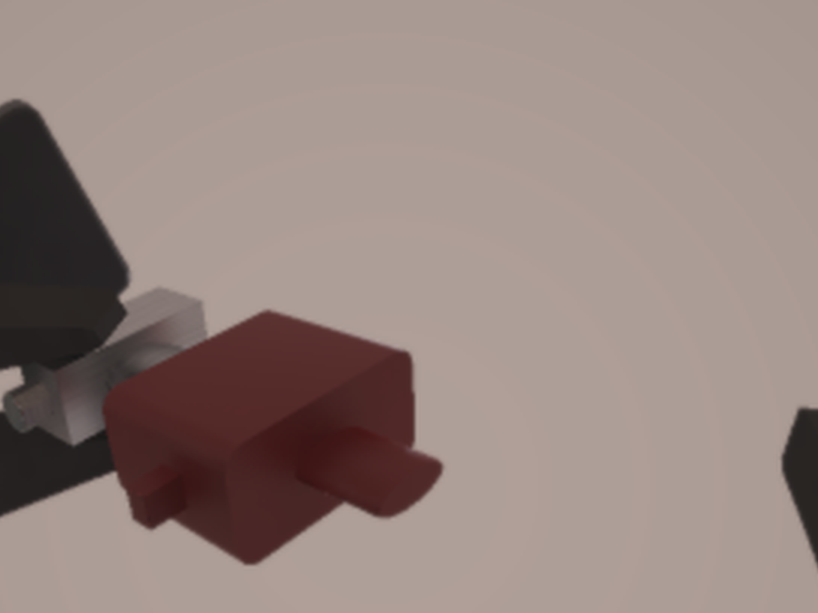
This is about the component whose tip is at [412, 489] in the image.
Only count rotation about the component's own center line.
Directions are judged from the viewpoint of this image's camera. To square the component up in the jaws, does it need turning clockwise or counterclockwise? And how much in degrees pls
counterclockwise, 17°
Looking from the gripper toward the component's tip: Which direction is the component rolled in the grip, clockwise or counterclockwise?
counterclockwise
